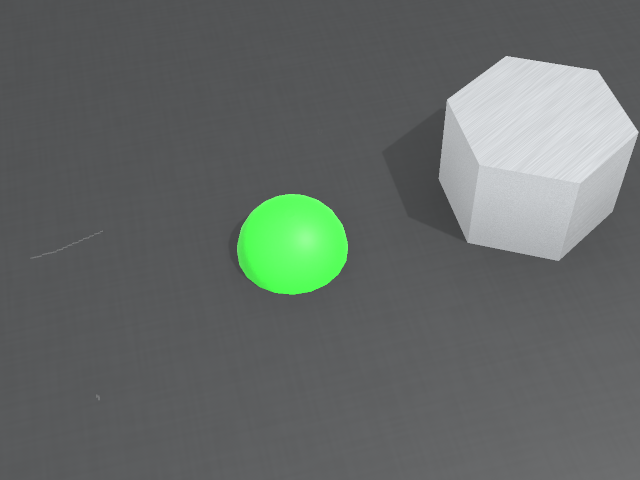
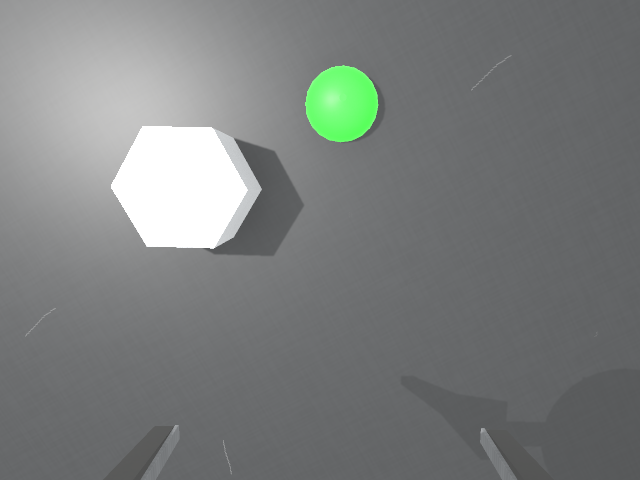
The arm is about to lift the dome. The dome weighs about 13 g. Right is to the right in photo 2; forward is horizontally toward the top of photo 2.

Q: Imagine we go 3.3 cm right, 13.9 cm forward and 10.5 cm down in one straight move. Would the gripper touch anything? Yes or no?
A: No
